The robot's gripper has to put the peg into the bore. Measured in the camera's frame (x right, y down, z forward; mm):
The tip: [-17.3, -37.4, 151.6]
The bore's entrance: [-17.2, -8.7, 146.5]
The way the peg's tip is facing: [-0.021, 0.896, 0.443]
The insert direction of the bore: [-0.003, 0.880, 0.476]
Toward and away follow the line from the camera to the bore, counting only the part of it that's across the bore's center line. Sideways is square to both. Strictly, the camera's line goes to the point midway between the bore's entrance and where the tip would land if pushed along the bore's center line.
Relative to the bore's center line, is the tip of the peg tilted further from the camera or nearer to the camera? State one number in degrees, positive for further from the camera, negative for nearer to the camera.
-2
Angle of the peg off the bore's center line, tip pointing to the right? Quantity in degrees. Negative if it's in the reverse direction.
-1
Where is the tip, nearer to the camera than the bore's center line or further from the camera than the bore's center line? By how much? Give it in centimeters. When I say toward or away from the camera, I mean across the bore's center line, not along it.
further, 1.80 cm
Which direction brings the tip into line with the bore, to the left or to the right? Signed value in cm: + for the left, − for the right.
0.20
